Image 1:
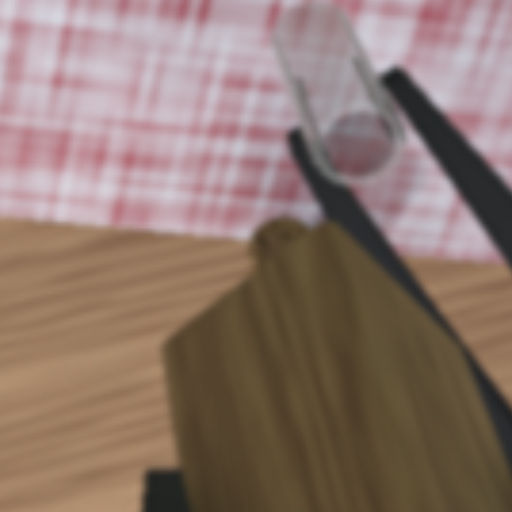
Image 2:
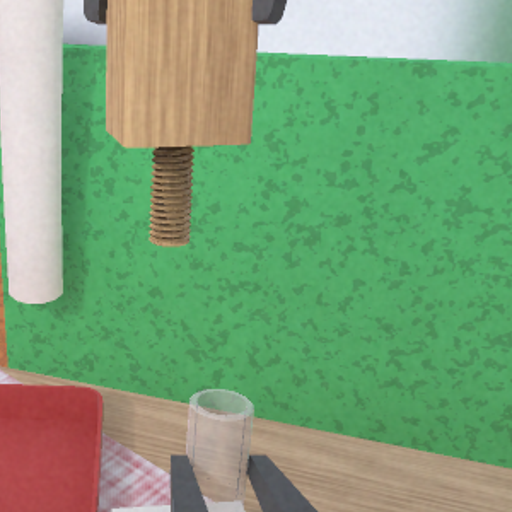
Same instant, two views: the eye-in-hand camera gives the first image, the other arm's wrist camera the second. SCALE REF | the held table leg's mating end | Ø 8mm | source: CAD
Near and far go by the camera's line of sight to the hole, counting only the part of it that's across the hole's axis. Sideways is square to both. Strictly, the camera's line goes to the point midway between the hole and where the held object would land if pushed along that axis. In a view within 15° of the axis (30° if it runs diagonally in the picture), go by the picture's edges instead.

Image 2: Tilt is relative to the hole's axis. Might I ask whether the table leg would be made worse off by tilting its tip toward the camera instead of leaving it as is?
No
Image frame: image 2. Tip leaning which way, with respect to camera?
Away from the camera.
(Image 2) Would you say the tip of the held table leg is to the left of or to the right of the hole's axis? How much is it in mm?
Left, 12 mm
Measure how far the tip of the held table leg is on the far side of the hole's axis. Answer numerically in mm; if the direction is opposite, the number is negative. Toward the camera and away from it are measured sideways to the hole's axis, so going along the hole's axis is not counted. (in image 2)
8
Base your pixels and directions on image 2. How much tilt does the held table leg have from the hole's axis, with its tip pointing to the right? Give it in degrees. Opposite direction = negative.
1
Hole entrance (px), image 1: [359, 144]
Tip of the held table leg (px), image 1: [282, 245]
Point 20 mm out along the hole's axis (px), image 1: [391, 219]
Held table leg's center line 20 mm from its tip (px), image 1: [311, 351]
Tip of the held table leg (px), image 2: [169, 241]
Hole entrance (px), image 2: [221, 402]
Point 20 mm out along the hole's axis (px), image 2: [230, 305]
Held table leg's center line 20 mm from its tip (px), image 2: [173, 136]
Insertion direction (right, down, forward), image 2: [-0.01, 0.95, 0.32]
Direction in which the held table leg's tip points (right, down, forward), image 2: [0.01, 0.94, 0.35]
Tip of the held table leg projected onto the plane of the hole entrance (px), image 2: [161, 378]
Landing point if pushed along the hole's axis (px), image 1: [248, 132]
